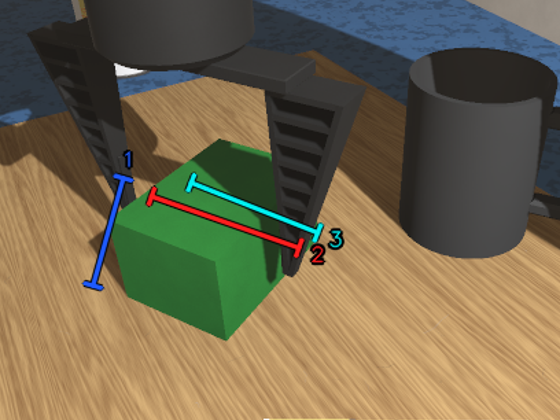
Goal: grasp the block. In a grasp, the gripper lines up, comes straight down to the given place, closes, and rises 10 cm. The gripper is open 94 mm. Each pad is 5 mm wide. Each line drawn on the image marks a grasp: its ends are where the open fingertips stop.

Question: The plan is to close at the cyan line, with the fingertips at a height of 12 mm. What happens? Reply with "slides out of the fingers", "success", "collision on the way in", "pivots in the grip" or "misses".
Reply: success
